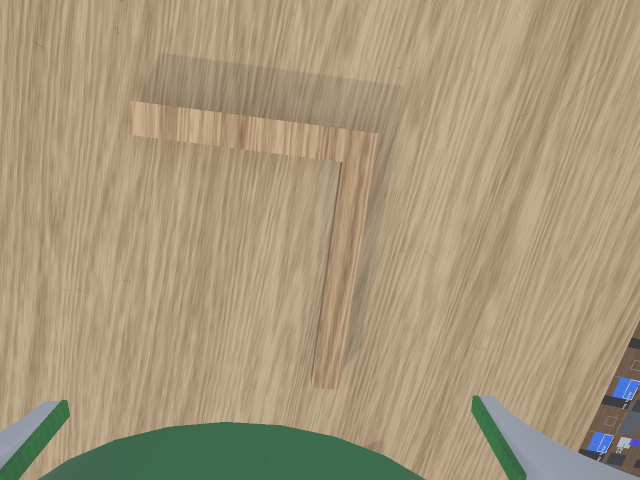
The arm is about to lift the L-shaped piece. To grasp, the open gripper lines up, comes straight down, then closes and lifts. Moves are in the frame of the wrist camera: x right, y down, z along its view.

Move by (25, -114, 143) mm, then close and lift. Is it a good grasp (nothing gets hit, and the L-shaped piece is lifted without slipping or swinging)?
No

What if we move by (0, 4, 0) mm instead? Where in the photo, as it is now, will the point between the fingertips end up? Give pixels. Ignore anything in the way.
(272, 420)
